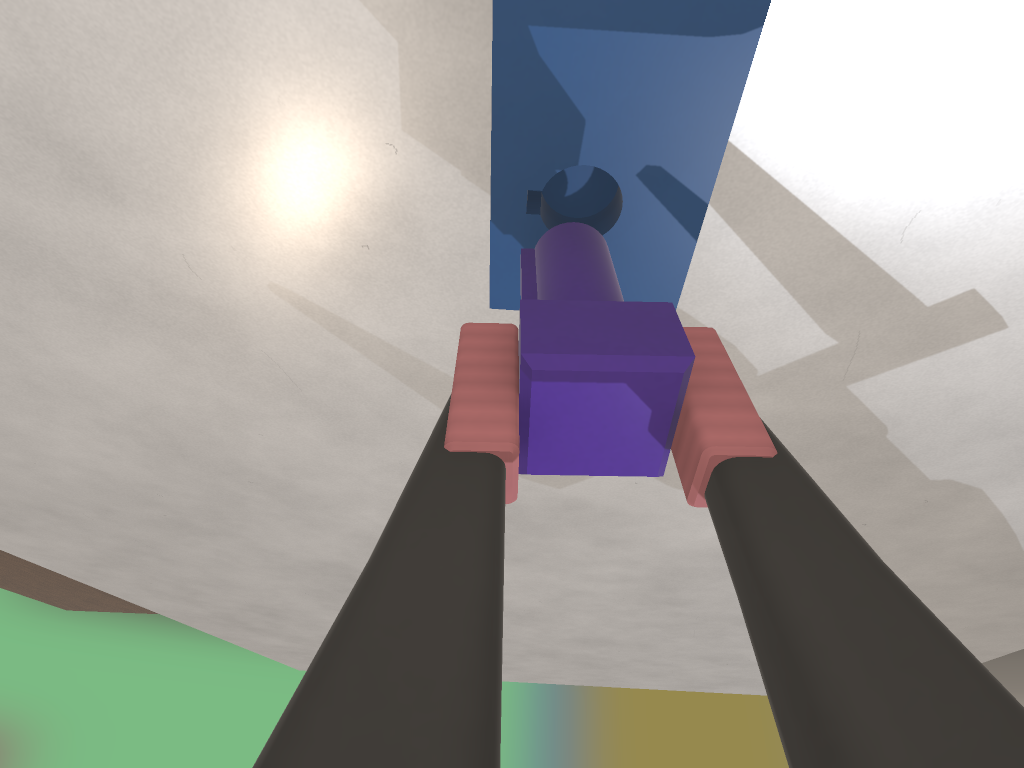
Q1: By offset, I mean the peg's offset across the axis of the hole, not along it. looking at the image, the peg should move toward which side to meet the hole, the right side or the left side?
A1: the right side
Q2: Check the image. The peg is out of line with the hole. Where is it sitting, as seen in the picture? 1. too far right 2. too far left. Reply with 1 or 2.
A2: 2
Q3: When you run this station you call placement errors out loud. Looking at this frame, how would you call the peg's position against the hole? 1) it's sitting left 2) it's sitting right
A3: 1
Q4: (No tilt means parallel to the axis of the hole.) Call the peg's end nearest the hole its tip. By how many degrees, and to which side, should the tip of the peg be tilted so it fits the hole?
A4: 4° to the right
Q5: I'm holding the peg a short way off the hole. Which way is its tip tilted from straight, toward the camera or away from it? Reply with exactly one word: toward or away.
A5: away
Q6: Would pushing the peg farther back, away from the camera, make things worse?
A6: Yes
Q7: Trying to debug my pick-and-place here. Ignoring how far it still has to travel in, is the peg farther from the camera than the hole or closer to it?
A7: Farther
